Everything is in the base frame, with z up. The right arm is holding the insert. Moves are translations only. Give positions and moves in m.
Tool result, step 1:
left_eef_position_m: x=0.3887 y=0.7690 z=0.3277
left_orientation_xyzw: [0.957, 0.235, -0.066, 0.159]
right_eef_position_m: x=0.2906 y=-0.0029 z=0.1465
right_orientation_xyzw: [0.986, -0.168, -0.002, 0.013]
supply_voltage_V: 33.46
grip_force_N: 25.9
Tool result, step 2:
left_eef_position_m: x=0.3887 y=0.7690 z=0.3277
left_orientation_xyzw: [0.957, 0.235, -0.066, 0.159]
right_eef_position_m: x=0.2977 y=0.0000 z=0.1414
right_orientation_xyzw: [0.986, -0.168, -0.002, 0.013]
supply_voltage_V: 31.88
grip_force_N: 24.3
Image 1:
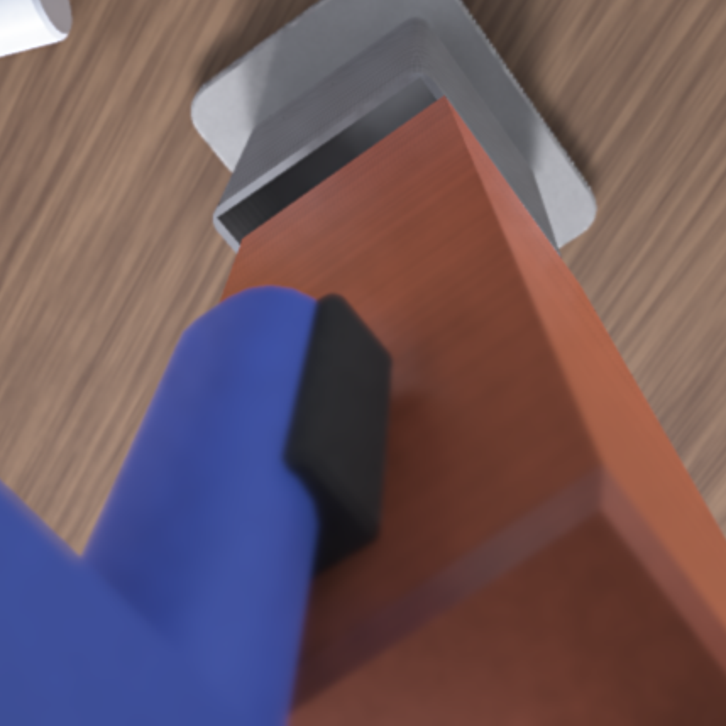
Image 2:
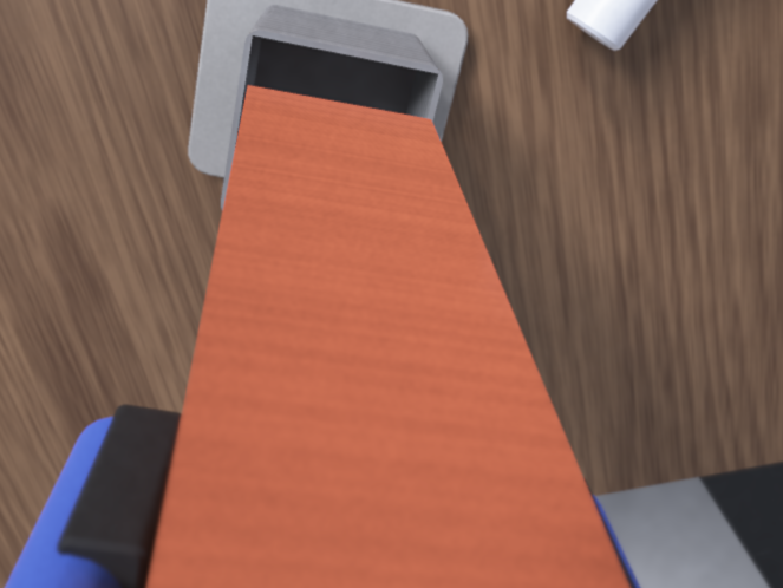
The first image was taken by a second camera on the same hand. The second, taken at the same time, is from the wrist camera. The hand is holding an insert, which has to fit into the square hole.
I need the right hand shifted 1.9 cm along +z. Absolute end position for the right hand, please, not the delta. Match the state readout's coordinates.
x=0.2977 y=0.0000 z=0.1604
